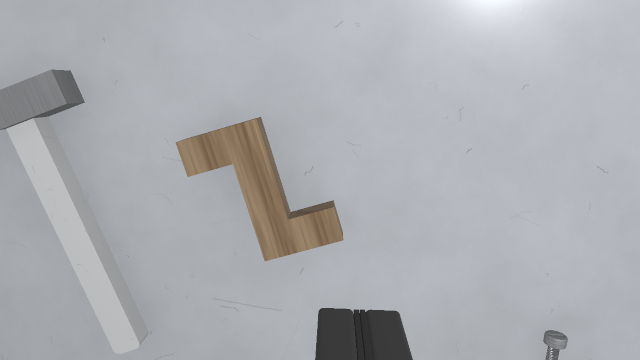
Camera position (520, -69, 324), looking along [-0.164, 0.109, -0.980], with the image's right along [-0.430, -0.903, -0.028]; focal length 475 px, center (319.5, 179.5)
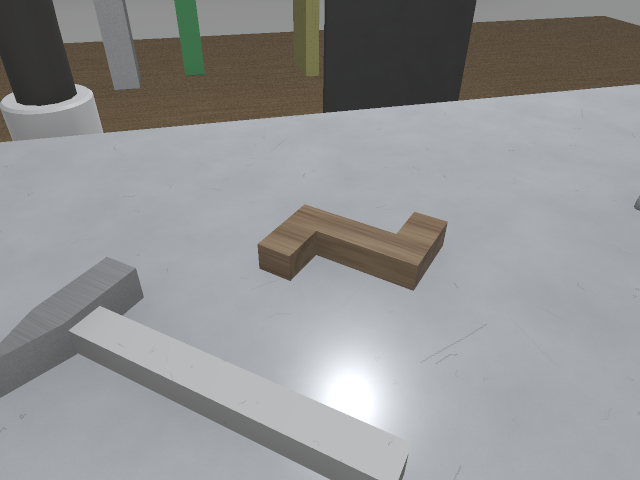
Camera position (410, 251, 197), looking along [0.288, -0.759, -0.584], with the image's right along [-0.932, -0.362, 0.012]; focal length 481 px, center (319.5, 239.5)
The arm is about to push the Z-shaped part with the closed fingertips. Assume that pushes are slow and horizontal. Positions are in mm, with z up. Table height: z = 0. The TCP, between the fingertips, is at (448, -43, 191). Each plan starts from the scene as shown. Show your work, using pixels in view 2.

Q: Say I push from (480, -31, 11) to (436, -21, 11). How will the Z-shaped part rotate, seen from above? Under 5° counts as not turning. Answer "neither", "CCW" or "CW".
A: Center of mass: (355, 244)
Path: (368, 216) to (426, 237)
Looking along the push, its line passes 34 mm left of the center of mass.
Pushing on the left turns it clockwise.
Answer: CW

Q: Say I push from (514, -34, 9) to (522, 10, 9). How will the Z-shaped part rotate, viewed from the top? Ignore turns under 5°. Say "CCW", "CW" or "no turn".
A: Center of mass: (355, 244)
Path: (325, 206) to (291, 236)
Looking along the push, its line passes 42 mm right of the center of mass.
Pushing on the right turns it counterclockwise.
Answer: CCW

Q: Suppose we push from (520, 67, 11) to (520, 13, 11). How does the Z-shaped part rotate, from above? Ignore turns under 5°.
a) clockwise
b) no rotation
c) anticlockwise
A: Center of mass: (355, 244)
Path: (254, 287) to (291, 237)
Looking along the push, its line passes 42 mm left of the center of mass.
Pushing on the left turns it clockwise.
Answer: a

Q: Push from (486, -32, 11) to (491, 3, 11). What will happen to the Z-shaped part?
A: Center of mass: (355, 244)
Path: (361, 213) to (337, 237)
Looking along the push, its line passes 13 mm right of the center of mass.
Pushing on the right turns it counterclockwise.
Answer: It slides, and turns counterclockwise by about 20° (seen from above).

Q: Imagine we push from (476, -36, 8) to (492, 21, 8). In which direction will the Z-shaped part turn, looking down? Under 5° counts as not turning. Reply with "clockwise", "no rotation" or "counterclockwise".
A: Center of mass: (355, 244)
Path: (375, 217) to (327, 256)
Looking along the push, its line passes 9 mm right of the center of mass.
Pushing on the right turns it counterclockwise.
Answer: counterclockwise

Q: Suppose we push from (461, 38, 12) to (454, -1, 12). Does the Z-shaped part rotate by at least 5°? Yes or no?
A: Center of mass: (355, 244)
Path: (366, 279) to (393, 245)
Looking along the push, its line passes 23 mm right of the center of mass.
Pushing on the right turns it counterclockwise.
Answer: Yes
